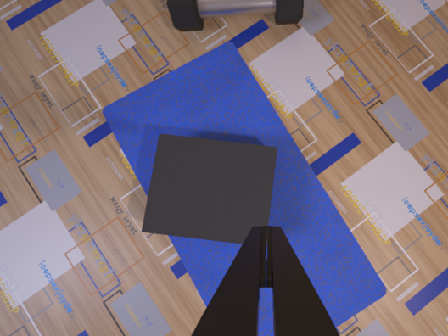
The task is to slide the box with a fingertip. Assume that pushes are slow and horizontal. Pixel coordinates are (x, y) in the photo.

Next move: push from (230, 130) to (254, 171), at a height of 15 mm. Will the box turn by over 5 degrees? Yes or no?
Yes

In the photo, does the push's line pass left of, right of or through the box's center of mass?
Right of it

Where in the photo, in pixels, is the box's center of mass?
(215, 190)
